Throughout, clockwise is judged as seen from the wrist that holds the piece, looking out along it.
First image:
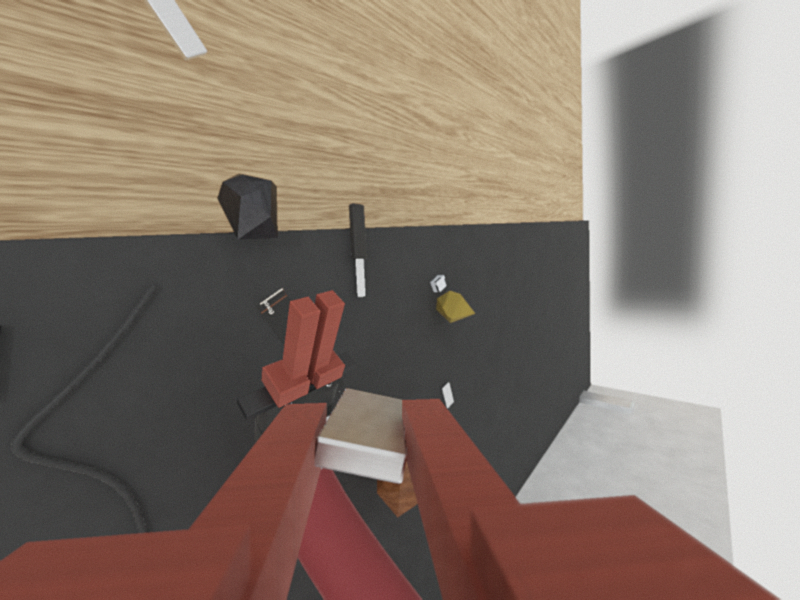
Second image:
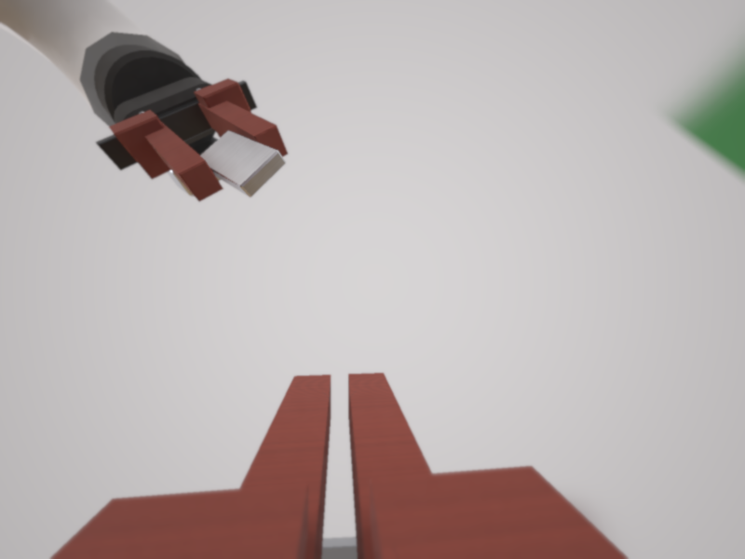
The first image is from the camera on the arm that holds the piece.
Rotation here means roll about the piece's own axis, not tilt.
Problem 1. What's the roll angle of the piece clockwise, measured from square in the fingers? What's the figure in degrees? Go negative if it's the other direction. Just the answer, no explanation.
12
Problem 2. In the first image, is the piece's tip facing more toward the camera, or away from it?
Away
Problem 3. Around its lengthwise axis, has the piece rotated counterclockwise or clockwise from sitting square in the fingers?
Clockwise
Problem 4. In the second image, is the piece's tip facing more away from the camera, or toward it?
Toward
